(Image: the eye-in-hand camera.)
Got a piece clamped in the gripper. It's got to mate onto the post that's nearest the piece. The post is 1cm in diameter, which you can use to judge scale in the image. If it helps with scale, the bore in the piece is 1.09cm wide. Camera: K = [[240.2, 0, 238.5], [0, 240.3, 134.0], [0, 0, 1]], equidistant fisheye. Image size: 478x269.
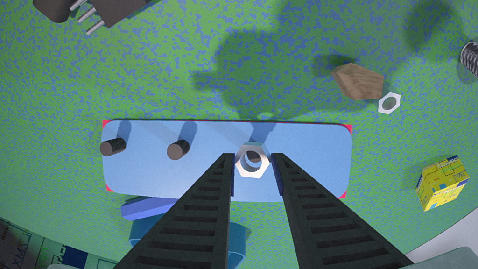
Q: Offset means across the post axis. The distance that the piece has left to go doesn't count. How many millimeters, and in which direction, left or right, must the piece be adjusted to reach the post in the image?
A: 1 mm, right
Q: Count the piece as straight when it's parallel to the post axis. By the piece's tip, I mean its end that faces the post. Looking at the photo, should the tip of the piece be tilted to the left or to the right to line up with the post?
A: To the left.
